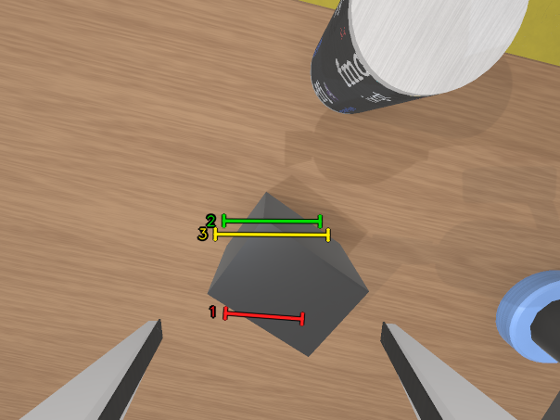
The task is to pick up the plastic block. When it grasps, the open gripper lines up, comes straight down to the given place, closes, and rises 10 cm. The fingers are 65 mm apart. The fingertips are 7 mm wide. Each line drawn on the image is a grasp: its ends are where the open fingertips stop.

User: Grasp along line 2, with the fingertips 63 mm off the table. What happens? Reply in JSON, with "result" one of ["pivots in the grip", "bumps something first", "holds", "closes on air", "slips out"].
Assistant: {"result": "slips out"}
